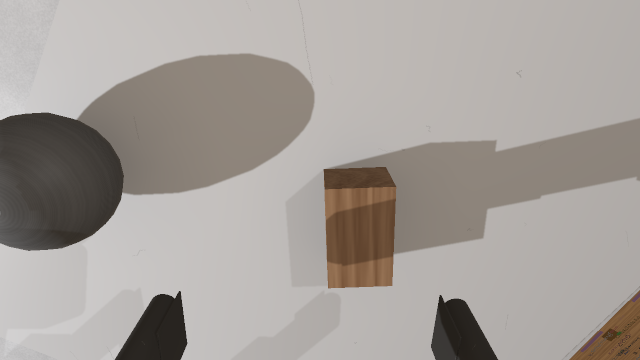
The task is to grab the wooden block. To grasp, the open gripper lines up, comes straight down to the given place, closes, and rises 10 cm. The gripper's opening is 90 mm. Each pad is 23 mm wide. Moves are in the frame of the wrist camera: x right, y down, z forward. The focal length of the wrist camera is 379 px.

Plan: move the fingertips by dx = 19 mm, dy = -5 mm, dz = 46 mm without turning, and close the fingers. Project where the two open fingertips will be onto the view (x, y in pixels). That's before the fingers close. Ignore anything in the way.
[257, 272] and [444, 275]

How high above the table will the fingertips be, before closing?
9 mm

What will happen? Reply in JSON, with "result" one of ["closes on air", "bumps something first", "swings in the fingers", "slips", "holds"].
{"result": "holds"}
